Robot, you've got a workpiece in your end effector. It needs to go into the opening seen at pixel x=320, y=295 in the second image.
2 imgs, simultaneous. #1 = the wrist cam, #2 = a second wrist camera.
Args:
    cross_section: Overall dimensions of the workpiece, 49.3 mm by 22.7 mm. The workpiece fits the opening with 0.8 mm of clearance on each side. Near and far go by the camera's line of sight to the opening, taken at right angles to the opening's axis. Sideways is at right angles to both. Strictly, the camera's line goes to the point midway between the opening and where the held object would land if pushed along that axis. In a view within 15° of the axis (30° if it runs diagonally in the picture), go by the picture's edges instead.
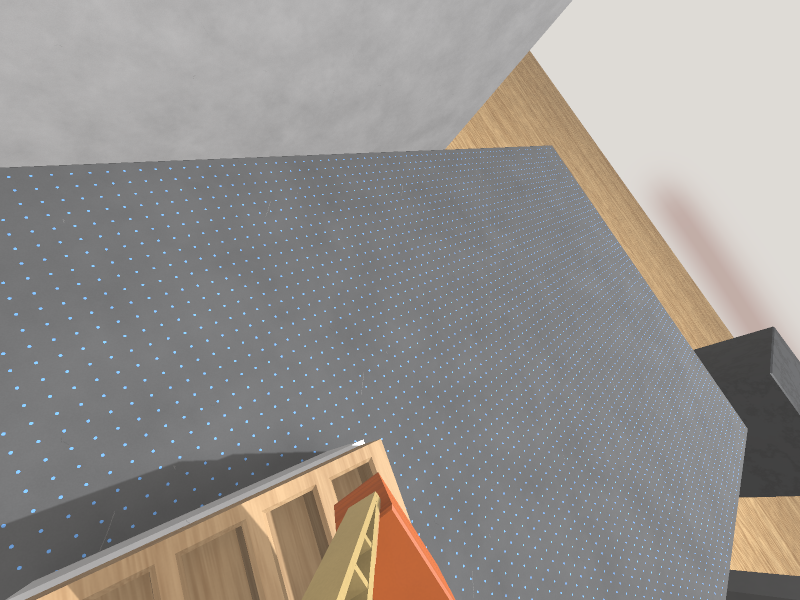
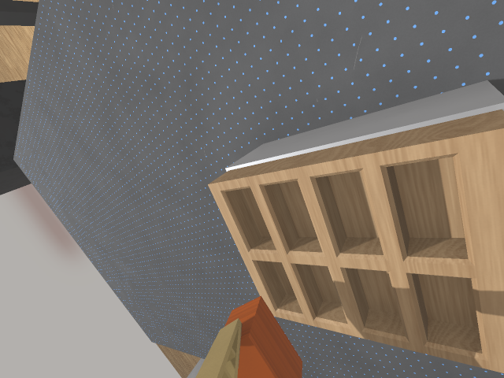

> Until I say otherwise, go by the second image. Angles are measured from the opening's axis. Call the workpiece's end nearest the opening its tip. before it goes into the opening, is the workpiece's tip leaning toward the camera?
no
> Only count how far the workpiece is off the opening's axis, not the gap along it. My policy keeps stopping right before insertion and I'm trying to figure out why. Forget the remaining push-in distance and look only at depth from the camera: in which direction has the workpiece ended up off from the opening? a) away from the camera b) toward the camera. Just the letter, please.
a
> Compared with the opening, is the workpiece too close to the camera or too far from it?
Too far
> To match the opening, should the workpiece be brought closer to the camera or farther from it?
Closer
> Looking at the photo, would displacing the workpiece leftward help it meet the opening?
No
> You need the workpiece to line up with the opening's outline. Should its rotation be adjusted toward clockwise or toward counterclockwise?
It should be adjusted toward clockwise.
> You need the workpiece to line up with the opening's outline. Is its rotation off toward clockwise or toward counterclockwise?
It's off toward counterclockwise.
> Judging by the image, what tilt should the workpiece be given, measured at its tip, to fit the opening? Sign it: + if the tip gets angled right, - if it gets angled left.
13°
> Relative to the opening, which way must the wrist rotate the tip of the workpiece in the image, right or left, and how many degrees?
Right, 13 degrees
